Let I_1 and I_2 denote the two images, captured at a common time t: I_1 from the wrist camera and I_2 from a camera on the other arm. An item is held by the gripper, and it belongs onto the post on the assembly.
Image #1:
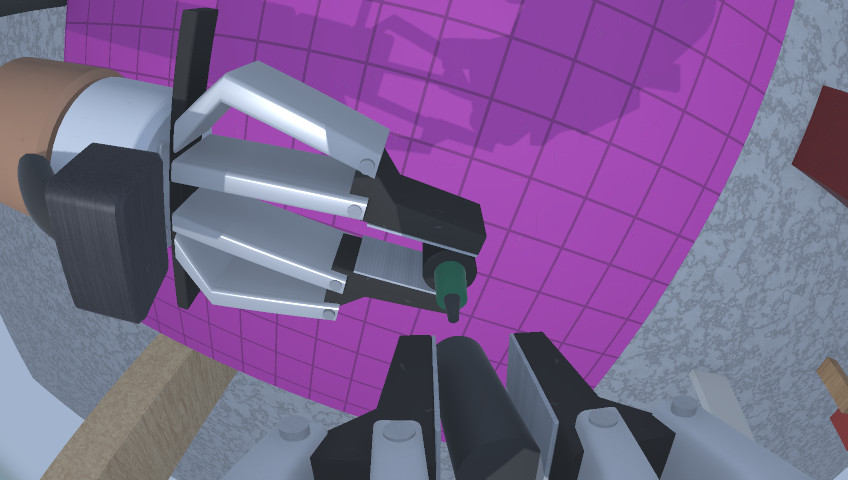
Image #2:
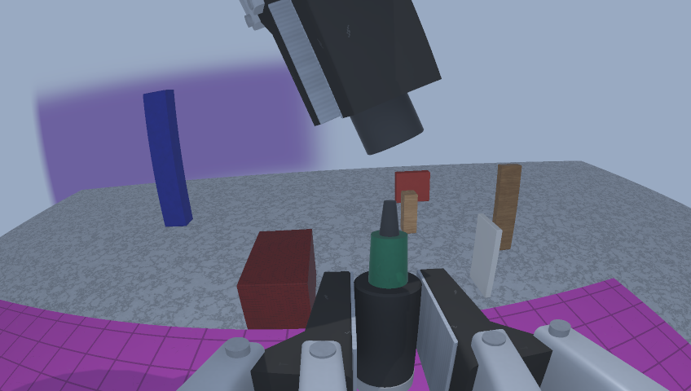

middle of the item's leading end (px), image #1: x=456, y=361
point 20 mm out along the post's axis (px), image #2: x=390, y=122
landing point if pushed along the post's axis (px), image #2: x=395, y=200
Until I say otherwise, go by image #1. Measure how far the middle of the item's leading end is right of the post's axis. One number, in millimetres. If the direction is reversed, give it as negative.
0
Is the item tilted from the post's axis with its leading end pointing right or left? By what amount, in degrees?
left, 8 degrees
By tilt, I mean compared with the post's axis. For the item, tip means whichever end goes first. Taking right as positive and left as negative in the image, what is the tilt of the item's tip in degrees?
-8°
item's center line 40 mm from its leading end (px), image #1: x=493, y=453
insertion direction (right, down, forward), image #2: [0.01, 0.99, 0.15]
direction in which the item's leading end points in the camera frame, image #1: [-0.10, -0.16, 0.98]
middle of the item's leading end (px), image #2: x=396, y=142
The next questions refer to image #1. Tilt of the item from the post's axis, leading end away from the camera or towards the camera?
away
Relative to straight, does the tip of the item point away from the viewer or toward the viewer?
away
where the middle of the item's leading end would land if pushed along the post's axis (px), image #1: x=453, y=323
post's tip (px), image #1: x=453, y=319
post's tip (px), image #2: x=389, y=200
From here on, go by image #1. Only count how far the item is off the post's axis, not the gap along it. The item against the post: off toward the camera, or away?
away
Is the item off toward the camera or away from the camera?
away from the camera
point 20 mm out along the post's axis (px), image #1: x=457, y=372
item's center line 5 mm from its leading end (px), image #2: x=387, y=124
